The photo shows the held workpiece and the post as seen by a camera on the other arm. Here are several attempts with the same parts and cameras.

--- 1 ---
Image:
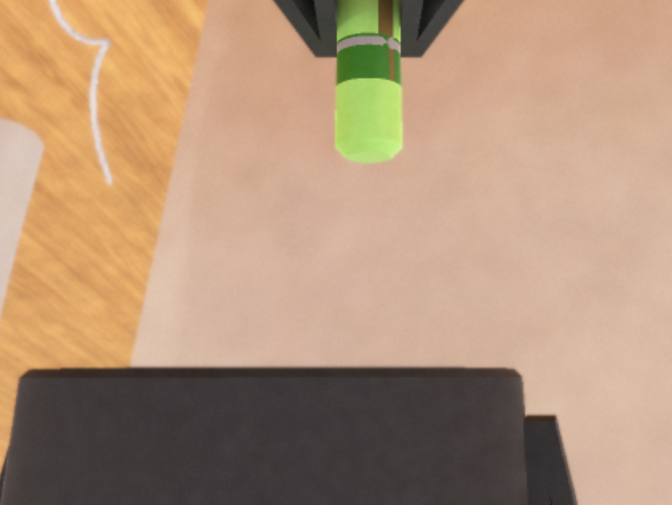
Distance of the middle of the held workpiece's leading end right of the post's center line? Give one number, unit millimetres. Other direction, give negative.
-9.2

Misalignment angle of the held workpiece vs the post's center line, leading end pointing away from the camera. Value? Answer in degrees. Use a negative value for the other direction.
0

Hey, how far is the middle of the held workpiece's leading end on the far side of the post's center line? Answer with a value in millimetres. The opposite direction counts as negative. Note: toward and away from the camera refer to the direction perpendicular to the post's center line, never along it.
+9.1

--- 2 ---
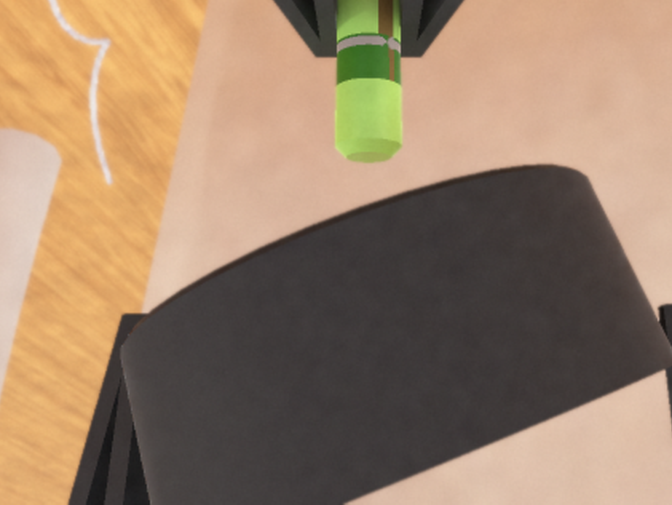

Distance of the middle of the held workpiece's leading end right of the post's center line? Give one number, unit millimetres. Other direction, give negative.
-0.6

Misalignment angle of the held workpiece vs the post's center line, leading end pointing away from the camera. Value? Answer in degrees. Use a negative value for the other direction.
+5

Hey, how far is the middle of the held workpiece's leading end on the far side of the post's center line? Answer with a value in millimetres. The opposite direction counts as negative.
+4.8

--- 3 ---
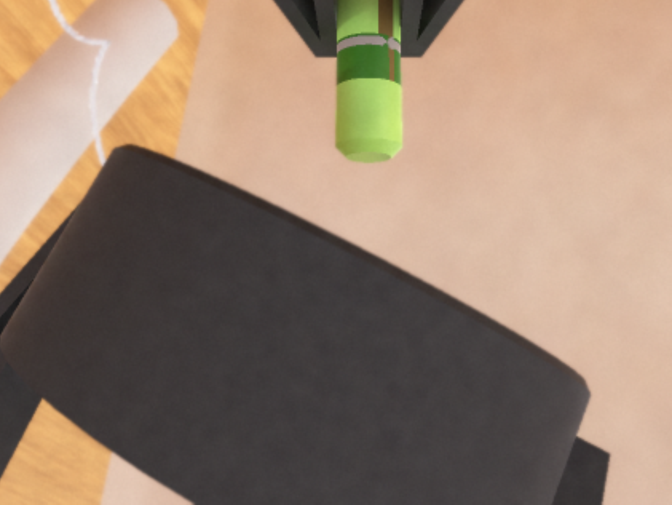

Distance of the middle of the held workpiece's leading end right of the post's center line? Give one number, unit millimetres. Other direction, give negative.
-2.2

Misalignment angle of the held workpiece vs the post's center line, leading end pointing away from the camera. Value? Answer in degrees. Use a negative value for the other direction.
-3

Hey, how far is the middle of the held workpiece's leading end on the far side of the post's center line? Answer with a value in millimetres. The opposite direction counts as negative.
-1.1

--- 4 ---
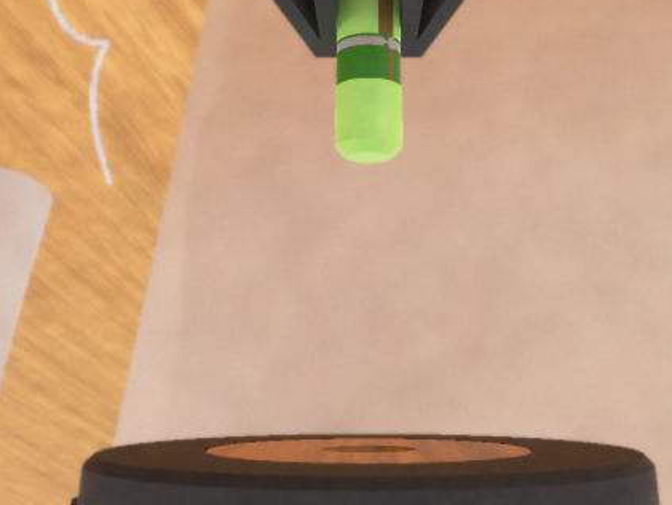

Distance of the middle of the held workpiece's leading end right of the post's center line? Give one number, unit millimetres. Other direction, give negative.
0.0

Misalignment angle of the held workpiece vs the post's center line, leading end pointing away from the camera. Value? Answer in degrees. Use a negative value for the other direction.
0

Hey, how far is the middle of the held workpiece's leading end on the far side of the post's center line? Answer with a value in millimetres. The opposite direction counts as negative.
0.0

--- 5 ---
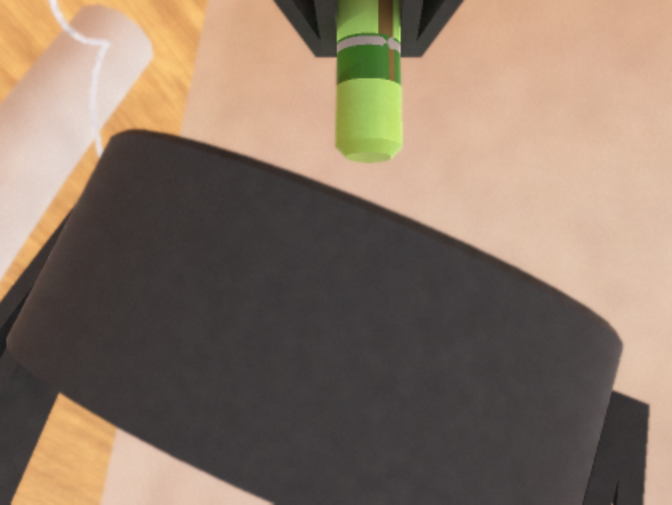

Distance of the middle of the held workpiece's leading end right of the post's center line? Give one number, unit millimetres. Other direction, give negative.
-0.9

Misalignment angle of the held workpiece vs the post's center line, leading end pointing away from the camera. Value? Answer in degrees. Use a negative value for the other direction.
-2

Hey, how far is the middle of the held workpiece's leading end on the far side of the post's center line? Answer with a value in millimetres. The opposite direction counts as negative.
-4.8

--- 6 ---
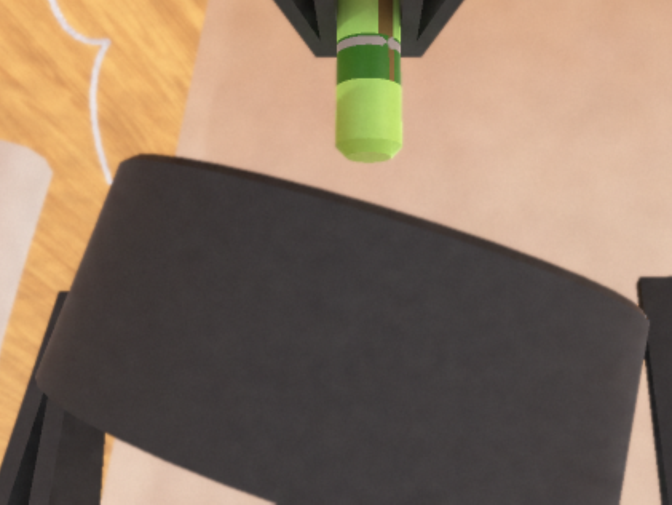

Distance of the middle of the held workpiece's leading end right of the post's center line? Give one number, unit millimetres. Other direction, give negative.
+0.9

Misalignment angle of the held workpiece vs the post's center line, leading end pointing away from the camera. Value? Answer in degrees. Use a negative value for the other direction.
-3

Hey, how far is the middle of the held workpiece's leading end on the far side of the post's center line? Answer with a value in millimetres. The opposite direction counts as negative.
-4.6

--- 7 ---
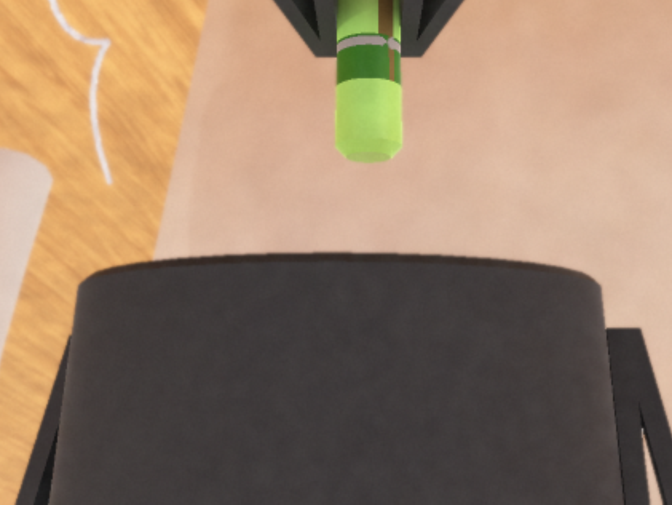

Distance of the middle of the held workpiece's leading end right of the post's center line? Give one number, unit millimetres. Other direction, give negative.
-2.7

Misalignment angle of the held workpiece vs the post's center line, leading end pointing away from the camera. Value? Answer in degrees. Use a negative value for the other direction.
0

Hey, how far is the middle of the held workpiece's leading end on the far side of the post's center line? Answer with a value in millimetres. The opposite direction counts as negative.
+1.2

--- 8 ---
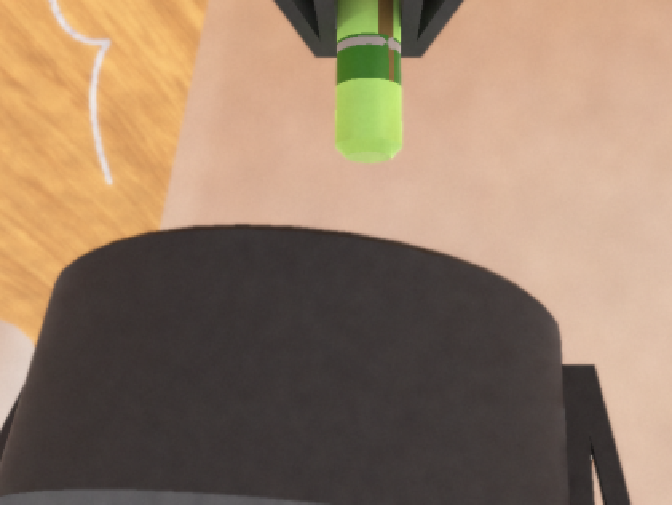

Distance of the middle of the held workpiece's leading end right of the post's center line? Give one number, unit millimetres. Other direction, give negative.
-6.1

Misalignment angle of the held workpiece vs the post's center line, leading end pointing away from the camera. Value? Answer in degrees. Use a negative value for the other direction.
+14

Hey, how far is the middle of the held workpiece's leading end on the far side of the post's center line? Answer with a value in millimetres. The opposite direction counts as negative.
+4.7
